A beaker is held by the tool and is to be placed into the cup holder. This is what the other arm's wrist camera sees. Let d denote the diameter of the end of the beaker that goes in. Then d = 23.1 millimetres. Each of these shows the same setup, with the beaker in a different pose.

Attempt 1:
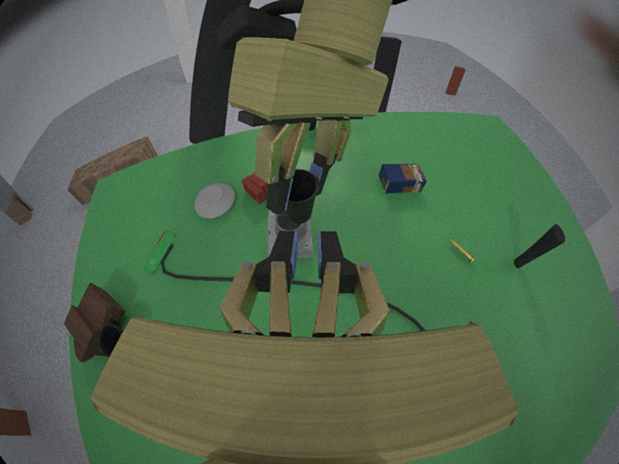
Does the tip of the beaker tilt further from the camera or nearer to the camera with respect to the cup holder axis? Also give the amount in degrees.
0°
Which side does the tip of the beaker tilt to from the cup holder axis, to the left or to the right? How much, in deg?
1° right
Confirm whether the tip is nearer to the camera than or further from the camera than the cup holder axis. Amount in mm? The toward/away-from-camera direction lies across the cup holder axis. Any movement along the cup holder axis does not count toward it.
5 mm nearer
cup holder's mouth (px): (290, 218)

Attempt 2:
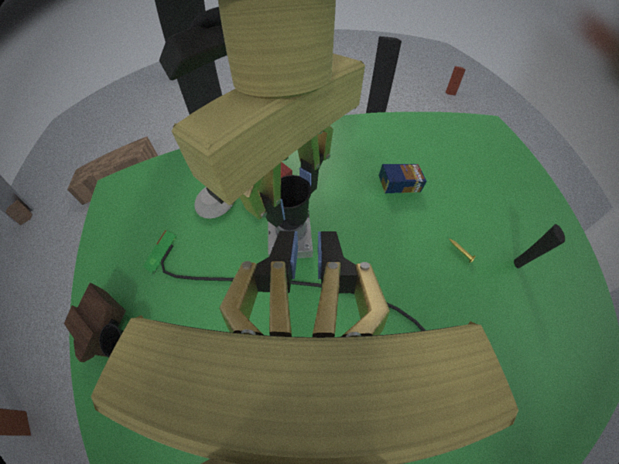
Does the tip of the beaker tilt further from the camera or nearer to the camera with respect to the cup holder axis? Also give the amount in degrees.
1° further
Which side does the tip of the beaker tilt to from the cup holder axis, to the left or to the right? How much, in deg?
5° right
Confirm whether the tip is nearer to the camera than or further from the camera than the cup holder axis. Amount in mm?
1 mm further
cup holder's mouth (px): (290, 218)
